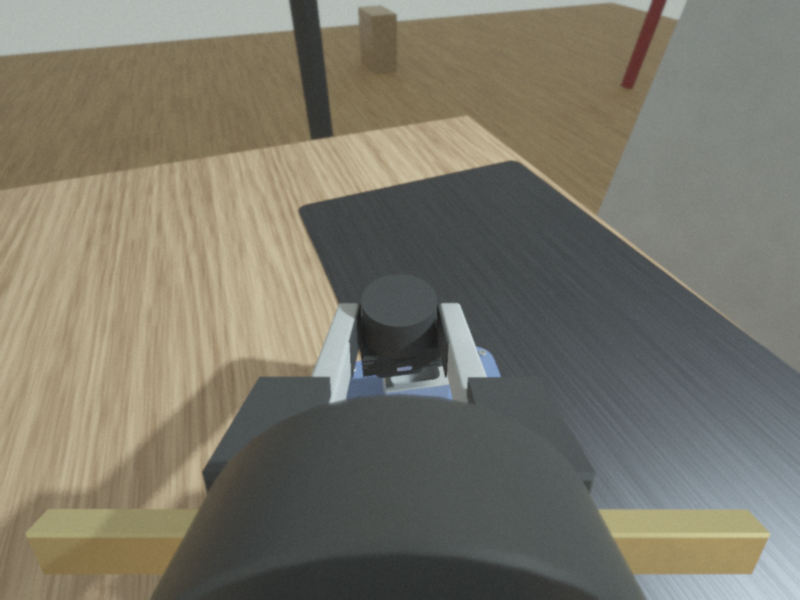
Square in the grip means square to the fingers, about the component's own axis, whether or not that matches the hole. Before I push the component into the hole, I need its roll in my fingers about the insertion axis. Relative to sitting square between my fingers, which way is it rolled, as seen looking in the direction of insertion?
Counterclockwise
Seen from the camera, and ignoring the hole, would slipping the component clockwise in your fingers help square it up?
Yes
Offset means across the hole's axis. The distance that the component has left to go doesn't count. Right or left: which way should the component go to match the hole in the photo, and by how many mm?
Right, 8 mm
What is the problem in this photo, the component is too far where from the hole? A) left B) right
A
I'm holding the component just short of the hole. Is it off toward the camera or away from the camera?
It's off toward the camera.
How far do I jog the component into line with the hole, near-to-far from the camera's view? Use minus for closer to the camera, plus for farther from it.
+2 mm
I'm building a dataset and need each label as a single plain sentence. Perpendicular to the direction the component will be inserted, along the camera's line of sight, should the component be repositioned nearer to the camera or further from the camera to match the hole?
It should be repositioned further from the camera.
